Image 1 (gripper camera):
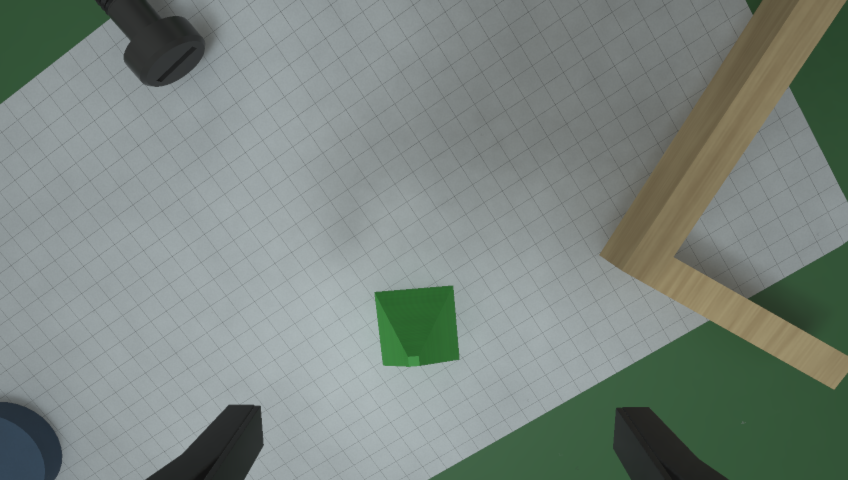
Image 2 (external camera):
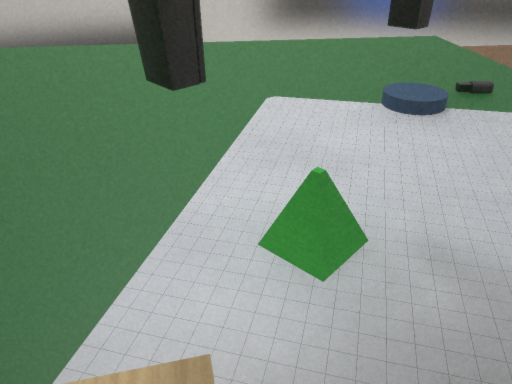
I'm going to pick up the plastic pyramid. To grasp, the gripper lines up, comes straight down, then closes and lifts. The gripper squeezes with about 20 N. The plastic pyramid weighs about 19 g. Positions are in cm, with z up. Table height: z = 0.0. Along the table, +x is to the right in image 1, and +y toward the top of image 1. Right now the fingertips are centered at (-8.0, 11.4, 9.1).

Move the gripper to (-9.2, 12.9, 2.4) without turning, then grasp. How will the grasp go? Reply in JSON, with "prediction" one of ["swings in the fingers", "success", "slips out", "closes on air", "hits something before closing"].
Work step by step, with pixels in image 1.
Open fingertips: (287, 303) and (532, 303)
Their height above the table: 2.4 cm
Way in: clear.
Between the pads: nothing. They close 0.3 cm to the side of it.
Answer: {"prediction": "closes on air"}

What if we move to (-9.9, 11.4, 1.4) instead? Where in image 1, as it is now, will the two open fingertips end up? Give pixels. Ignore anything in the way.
(280, 329) and (511, 330)

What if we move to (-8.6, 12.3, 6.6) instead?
(270, 358) and (573, 360)

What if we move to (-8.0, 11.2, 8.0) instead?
(275, 409) and (600, 411)

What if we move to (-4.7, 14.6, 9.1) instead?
(372, 322) and (742, 323)

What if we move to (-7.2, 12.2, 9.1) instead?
(289, 398) and (645, 400)

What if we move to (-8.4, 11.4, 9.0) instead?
(249, 423) and (599, 426)

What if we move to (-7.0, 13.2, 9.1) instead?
(293, 367) and (654, 369)
